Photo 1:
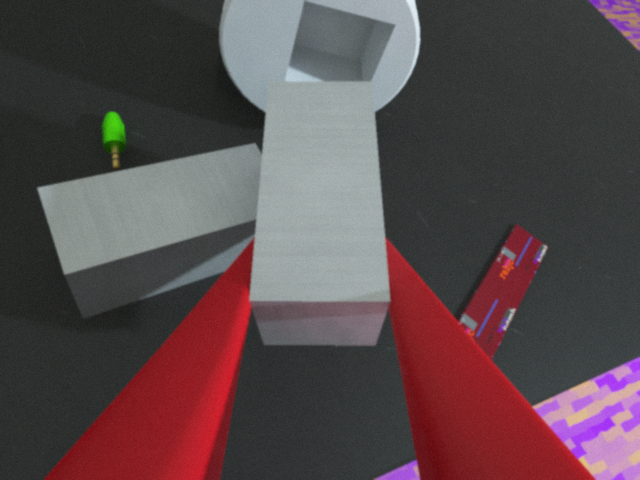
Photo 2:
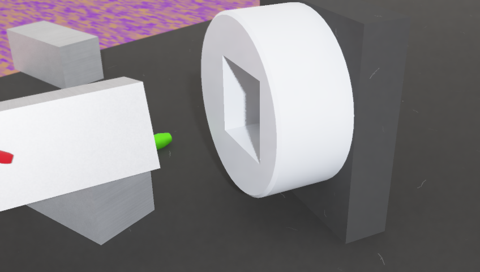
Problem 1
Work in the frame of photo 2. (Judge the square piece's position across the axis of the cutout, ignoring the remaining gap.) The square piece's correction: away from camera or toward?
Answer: Toward the camera.
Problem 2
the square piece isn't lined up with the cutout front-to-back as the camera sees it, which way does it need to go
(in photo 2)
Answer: forward, toward the camera
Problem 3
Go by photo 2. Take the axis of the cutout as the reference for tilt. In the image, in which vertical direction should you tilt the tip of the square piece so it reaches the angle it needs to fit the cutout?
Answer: Down
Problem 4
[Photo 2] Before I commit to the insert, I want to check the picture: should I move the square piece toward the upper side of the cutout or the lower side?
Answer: Move it toward the lower side in the picture.
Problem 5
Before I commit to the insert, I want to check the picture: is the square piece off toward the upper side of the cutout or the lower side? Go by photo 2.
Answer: It's off toward the upper side in the picture.
